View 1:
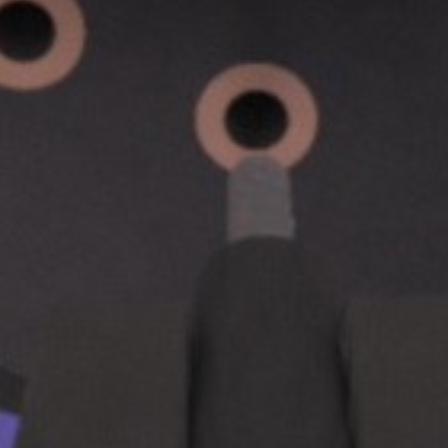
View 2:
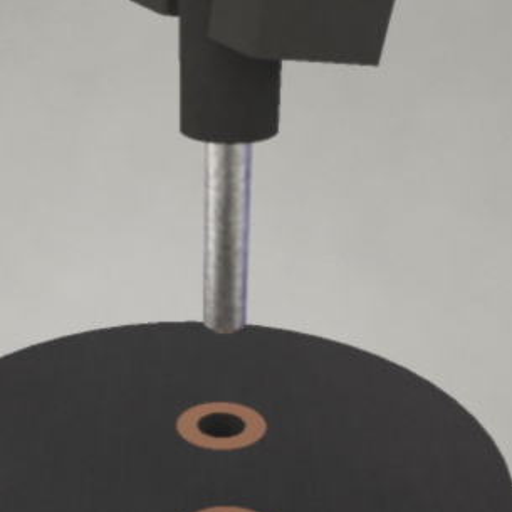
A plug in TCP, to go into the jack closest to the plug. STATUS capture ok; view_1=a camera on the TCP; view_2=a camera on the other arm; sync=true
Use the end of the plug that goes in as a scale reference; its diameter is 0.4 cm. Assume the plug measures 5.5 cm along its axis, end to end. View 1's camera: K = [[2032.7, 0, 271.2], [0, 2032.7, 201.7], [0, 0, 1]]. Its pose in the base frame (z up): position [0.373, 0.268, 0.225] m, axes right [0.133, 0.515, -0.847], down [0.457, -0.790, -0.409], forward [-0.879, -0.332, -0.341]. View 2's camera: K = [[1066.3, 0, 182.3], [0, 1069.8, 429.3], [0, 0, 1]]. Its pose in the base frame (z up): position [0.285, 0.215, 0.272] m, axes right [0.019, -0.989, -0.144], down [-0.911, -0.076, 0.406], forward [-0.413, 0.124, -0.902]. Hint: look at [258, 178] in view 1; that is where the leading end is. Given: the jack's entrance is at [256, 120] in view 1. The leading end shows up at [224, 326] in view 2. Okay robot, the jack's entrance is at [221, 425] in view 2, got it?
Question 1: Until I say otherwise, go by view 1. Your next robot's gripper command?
It's lined up and straight, so push it straight in.
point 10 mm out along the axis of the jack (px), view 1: [258, 174]
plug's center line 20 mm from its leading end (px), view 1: [264, 313]
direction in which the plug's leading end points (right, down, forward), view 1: [-0.02, -0.40, 0.92]
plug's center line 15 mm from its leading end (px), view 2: [228, 165]
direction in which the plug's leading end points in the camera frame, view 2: [0.00, 0.85, 0.53]
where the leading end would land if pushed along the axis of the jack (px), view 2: [222, 425]
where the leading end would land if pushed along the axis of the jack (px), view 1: [256, 121]
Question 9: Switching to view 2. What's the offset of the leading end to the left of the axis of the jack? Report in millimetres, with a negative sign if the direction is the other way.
-0.1
